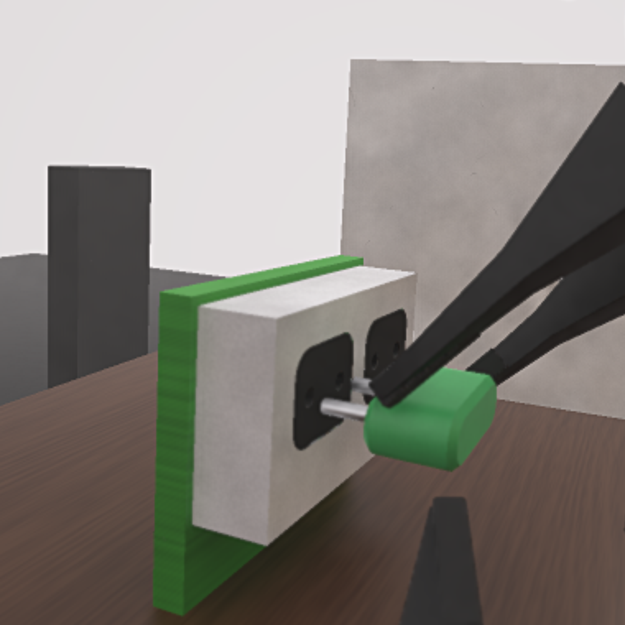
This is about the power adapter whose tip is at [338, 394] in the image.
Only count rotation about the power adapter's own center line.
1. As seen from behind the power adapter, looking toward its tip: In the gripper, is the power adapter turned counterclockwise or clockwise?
Counterclockwise
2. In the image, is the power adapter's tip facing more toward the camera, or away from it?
Away
